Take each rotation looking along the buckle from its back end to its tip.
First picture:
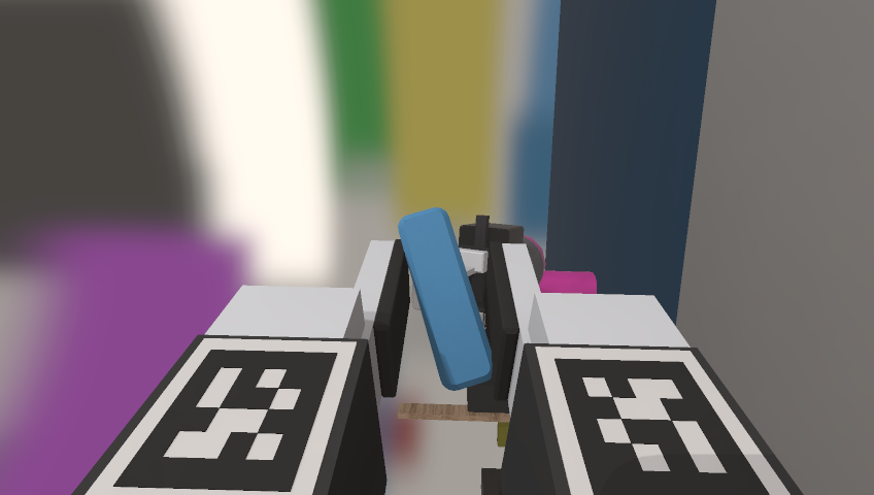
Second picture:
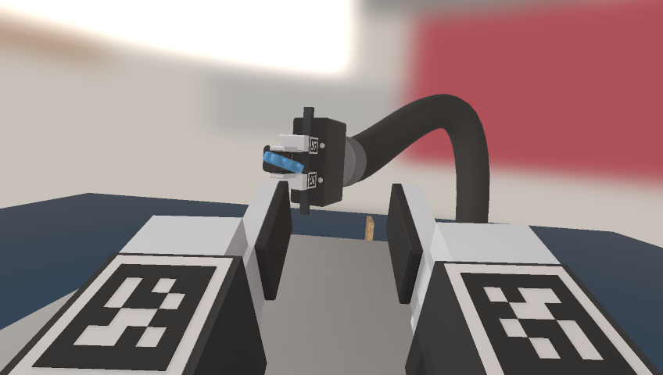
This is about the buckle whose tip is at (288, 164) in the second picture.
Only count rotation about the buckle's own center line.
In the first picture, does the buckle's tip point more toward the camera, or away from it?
away
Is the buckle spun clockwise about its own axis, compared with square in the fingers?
no
